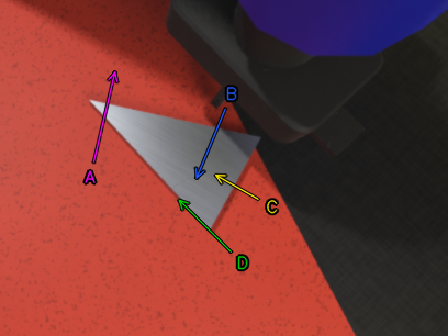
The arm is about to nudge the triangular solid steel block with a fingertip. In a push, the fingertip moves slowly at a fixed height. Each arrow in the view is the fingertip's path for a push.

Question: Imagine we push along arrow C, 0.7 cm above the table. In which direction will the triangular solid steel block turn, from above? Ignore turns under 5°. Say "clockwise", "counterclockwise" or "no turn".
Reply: no turn
